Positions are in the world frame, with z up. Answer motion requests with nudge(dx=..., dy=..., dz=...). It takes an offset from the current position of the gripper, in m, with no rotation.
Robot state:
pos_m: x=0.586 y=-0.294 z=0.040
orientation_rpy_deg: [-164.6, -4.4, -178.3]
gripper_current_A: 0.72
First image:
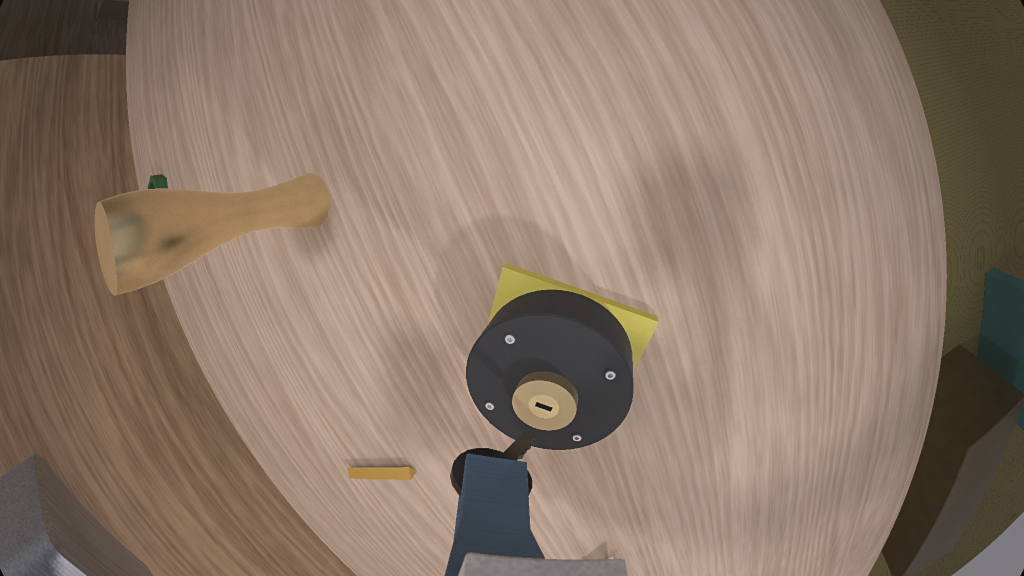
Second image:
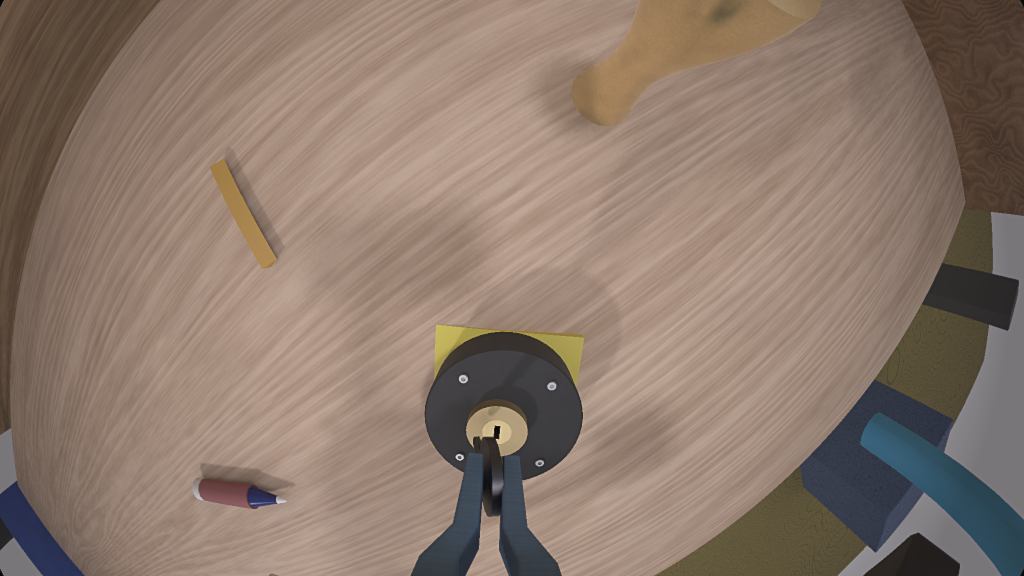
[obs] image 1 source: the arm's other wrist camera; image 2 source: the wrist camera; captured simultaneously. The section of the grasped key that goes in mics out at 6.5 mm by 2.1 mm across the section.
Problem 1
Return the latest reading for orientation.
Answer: [-164.6, -4.4, -178.3]
